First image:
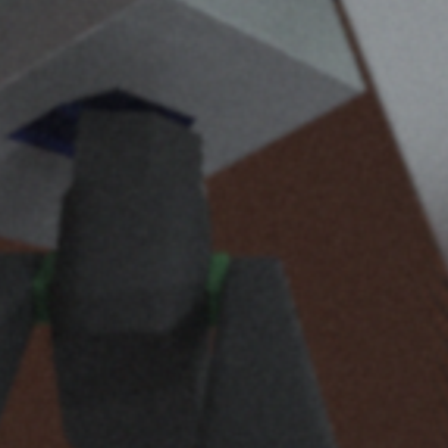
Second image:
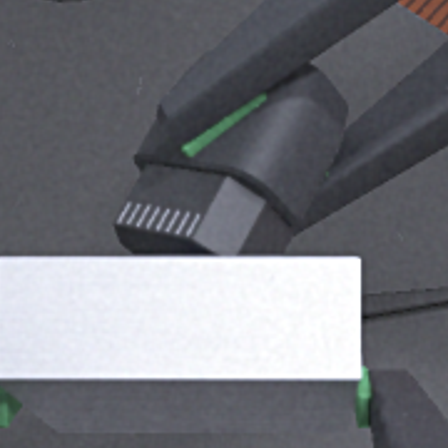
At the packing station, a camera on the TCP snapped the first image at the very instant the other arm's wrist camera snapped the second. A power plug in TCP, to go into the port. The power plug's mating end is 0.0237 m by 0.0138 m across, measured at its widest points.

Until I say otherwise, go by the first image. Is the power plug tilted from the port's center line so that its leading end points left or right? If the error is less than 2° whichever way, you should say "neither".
Right
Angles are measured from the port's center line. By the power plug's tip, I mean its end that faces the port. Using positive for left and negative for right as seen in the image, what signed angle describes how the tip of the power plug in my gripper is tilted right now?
-17°
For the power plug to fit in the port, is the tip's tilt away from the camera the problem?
Yes
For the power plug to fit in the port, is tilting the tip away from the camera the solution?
No
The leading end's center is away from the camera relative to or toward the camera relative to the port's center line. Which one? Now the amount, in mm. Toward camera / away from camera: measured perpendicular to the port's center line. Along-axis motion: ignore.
3 mm away
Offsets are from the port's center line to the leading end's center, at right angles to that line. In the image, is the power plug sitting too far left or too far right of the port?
Right
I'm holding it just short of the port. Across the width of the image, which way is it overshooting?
To the right.
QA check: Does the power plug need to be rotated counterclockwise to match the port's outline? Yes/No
Yes
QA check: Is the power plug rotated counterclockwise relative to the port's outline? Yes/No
No
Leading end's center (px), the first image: (145, 179)
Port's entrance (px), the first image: (112, 130)
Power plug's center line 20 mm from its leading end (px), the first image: (134, 314)
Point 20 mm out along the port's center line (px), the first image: (161, 283)
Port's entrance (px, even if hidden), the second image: (202, 298)
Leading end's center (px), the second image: (177, 257)
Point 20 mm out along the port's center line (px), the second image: (204, 166)
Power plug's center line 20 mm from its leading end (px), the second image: (240, 145)
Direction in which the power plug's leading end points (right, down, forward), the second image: [-0.44, 0.86, -0.26]
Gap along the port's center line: 6 mm
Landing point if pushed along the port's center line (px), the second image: (177, 297)
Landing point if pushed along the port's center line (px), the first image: (131, 136)
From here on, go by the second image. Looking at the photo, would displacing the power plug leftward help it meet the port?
No
